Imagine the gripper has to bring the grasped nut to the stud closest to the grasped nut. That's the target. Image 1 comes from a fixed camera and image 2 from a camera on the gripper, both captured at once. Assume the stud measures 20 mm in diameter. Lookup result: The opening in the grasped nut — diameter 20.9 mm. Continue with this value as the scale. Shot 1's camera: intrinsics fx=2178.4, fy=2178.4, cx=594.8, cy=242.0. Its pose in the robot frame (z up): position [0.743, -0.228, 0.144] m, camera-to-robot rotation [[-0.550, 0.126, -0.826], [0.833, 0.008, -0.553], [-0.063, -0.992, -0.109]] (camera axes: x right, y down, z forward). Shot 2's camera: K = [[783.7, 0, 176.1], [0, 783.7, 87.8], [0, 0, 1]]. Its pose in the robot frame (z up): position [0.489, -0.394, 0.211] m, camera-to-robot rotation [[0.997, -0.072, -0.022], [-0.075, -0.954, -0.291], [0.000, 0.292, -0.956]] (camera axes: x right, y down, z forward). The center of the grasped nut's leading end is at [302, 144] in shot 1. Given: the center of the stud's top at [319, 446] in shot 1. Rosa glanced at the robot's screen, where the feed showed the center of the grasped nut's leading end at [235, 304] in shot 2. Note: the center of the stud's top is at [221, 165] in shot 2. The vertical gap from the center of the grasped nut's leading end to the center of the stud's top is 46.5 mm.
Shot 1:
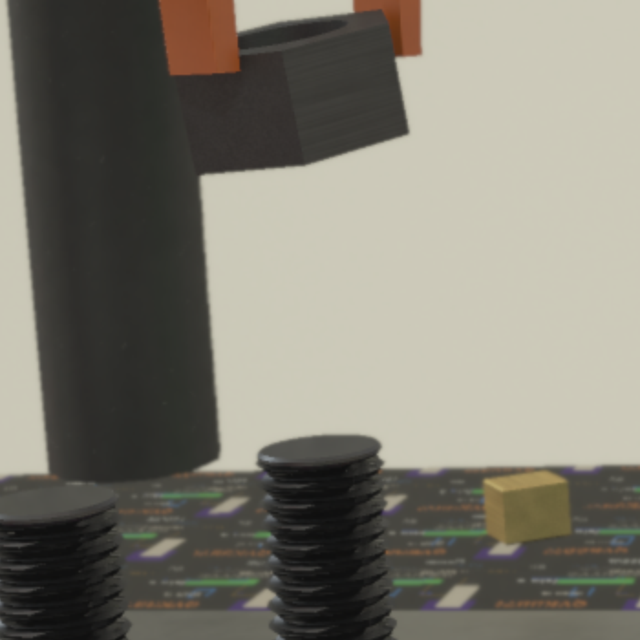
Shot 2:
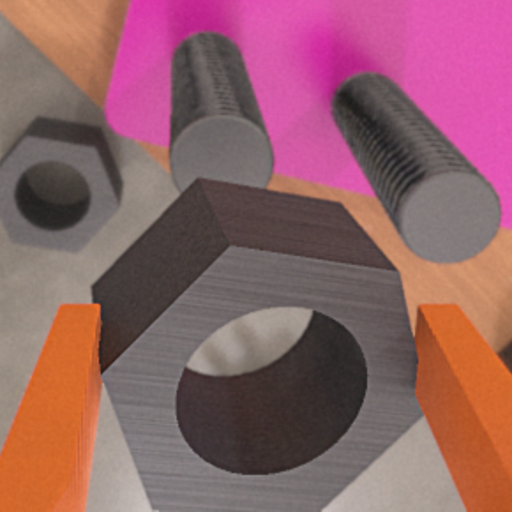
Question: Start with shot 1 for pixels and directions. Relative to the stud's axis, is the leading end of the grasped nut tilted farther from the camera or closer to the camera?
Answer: Farther
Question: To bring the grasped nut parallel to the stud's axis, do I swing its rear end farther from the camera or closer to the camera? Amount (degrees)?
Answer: Farther, 6 deg
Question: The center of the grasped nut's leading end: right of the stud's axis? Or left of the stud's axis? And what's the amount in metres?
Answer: Right, 0.0010 m
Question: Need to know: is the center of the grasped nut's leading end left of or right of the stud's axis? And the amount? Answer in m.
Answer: Right, 0.0010 m
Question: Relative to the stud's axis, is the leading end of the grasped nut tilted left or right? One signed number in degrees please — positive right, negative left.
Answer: 7
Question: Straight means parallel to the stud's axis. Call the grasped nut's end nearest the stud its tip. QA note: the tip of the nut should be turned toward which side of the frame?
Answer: Left
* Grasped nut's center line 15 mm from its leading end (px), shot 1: [282, 48]
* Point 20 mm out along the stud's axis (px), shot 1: [309, 317]
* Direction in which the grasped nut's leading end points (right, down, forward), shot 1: [0.17, 0.96, 0.23]
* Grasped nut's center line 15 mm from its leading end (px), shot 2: [267, 381]
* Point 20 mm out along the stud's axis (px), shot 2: [229, 214]
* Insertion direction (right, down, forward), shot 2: [0.00, -0.29, 0.96]
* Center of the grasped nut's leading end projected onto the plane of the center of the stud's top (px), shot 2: [216, 162]
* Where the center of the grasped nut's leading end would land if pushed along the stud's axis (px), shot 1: [325, 445]
